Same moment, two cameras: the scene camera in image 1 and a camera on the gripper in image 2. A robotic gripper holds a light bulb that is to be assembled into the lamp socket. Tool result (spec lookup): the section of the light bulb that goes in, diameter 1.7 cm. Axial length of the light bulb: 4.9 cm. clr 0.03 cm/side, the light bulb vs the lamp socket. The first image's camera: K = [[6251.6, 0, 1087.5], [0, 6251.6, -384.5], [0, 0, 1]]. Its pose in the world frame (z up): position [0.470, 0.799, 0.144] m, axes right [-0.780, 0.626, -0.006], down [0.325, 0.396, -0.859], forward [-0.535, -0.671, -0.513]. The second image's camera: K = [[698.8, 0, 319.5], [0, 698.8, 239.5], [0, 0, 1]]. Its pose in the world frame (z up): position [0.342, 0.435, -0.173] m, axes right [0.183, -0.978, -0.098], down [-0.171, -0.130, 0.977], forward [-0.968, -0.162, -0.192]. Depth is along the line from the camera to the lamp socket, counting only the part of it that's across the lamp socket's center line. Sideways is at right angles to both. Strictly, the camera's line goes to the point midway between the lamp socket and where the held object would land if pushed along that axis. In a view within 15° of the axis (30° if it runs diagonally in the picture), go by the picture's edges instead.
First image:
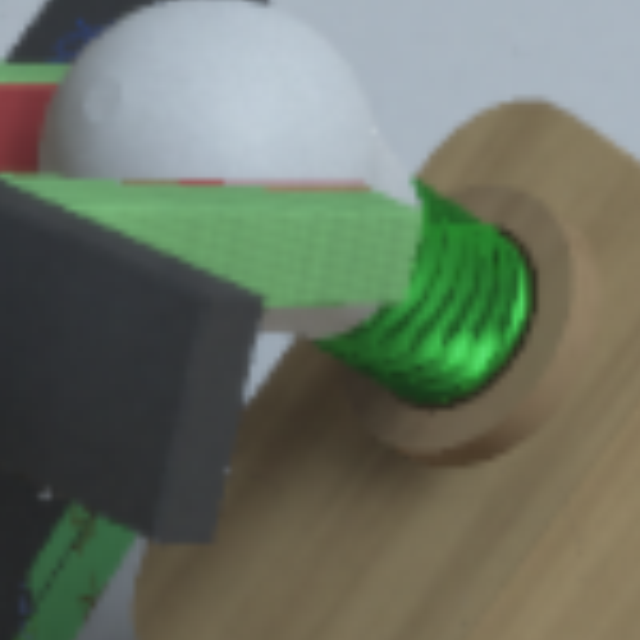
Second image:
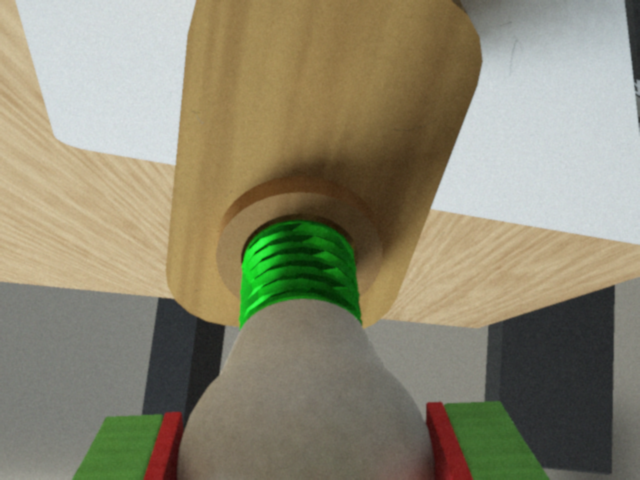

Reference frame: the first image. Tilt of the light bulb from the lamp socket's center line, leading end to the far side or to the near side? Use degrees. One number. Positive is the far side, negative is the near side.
-0.3
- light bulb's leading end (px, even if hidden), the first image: (455, 317)
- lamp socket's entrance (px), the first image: (456, 316)
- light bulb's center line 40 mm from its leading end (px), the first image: (173, 142)
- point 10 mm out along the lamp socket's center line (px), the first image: (388, 274)
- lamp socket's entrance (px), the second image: (299, 260)
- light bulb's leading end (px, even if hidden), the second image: (298, 260)
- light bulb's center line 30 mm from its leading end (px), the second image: (304, 428)
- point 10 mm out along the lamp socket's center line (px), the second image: (301, 307)
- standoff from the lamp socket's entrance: 0.2 mm
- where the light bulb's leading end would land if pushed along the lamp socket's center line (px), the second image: (298, 259)
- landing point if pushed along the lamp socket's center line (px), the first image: (456, 318)
